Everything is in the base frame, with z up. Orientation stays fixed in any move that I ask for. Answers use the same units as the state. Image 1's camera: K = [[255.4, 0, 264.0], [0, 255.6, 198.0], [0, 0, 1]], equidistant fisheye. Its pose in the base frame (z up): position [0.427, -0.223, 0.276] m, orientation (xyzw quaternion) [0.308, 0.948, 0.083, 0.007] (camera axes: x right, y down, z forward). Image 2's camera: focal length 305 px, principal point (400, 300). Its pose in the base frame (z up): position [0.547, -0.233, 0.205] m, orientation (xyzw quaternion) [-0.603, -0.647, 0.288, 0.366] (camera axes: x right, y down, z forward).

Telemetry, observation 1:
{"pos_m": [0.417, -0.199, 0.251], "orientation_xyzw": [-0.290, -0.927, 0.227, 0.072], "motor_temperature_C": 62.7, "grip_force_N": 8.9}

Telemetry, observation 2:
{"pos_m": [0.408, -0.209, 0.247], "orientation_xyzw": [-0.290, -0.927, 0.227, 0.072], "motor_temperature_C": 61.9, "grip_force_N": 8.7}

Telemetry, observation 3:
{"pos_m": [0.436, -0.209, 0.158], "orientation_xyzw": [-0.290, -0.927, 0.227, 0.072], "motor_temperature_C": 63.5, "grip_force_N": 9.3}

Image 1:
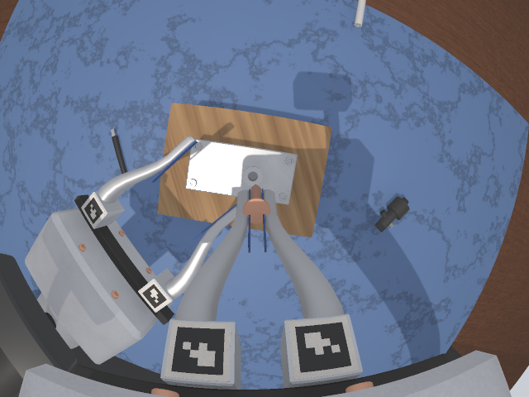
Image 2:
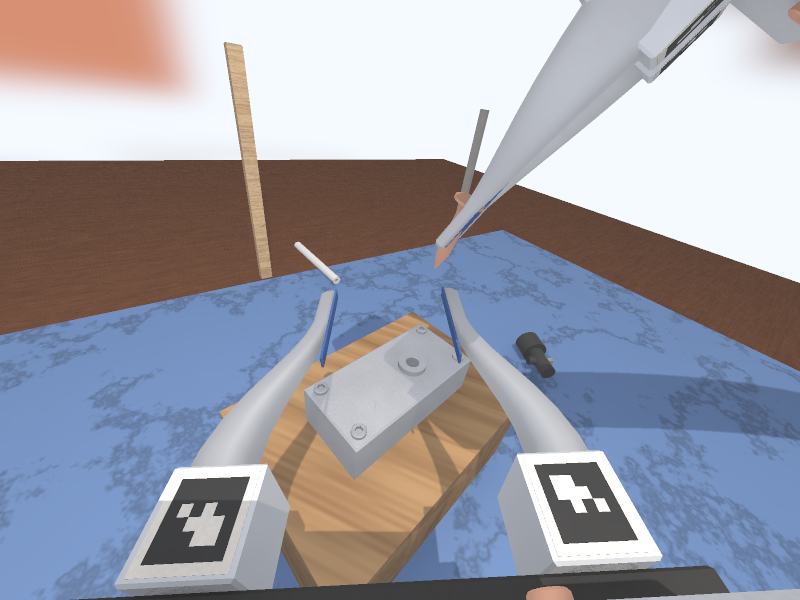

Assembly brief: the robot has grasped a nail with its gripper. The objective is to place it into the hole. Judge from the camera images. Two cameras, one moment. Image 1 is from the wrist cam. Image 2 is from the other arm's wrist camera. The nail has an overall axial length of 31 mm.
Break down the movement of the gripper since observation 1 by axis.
[0.019, -0.010, -0.093]
